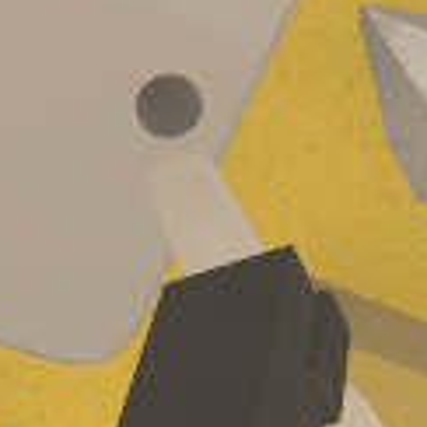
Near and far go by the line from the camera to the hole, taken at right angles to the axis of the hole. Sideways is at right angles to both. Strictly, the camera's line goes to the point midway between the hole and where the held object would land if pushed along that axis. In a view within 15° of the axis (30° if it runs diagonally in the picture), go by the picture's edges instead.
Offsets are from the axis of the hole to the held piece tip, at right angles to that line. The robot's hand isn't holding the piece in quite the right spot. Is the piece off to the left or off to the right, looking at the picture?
It's off to the left.
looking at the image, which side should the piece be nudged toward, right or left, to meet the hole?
right
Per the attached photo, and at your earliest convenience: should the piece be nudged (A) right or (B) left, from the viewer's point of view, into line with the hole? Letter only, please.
A
